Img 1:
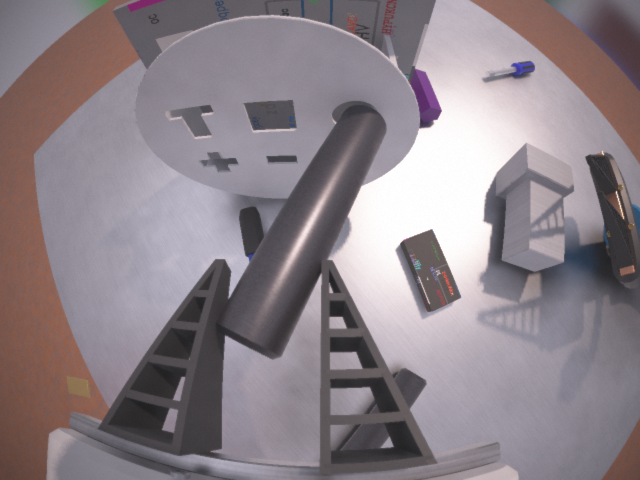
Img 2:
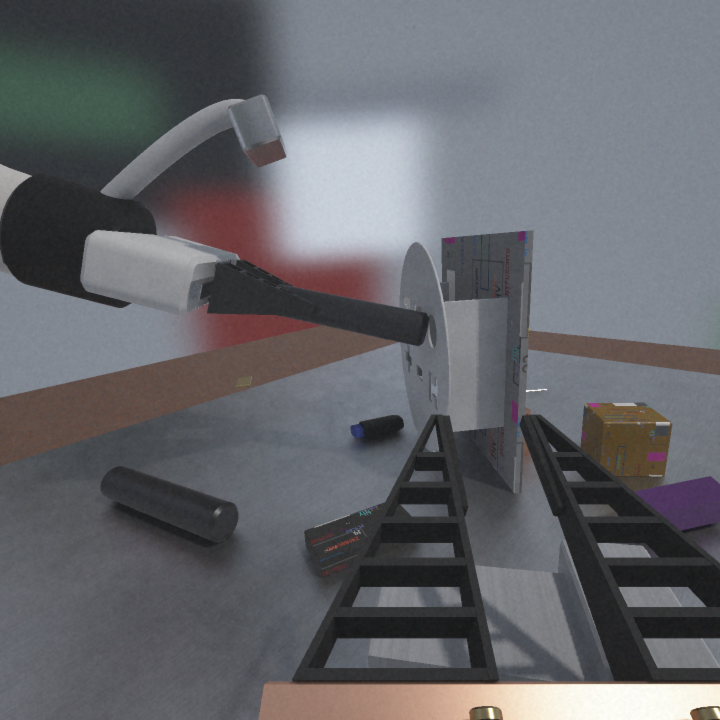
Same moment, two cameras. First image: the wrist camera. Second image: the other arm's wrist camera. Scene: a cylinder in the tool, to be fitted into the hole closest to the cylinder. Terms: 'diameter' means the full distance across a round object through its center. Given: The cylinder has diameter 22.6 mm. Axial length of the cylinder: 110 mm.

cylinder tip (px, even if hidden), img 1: (365, 122)
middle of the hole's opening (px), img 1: (355, 116)
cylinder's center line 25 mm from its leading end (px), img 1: (346, 154)
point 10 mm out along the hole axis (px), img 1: (356, 131)
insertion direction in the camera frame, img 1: [0.00, -0.96, 0.28]
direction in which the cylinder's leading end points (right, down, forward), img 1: [0.40, -0.81, 0.44]
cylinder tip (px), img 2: (425, 330)
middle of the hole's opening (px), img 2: (431, 331)
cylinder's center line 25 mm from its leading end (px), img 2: (388, 322)
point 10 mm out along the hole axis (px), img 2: (417, 332)
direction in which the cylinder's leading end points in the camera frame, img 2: [0.94, 0.22, -0.25]
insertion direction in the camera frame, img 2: [0.99, -0.08, 0.09]
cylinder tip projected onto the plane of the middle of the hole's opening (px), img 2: (433, 329)
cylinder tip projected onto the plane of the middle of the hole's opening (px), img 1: (364, 113)
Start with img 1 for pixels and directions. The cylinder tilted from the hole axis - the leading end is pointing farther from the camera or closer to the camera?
farther
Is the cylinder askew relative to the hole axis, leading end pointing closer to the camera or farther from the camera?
farther
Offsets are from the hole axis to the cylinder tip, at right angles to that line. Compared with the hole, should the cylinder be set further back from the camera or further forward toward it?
Further back
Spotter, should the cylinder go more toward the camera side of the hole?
No
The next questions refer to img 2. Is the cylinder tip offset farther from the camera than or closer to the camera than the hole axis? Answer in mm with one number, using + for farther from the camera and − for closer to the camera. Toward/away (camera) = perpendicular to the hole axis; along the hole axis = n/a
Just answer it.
-4.7
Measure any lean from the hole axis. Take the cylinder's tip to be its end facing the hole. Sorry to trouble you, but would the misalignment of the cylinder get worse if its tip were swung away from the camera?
No
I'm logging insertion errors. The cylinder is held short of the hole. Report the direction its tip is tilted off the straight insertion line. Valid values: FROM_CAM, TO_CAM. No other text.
TO_CAM
